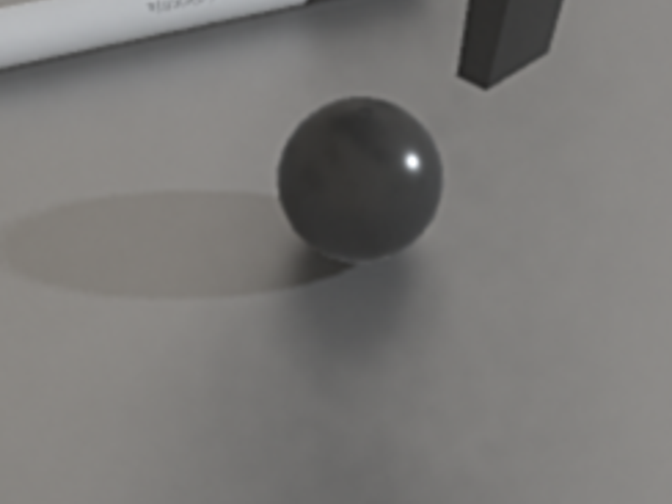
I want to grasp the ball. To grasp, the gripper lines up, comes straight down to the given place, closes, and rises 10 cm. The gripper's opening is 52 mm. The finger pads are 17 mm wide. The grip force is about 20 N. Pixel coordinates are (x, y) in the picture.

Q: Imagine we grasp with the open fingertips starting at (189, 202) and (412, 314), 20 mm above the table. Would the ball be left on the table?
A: Yes
